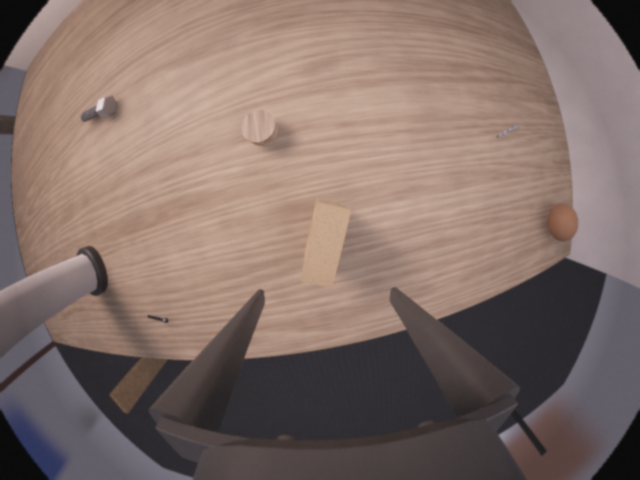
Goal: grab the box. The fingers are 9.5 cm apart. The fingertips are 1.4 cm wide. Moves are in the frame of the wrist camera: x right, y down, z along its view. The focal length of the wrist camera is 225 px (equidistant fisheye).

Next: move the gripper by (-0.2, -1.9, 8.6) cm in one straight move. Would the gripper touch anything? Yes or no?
No
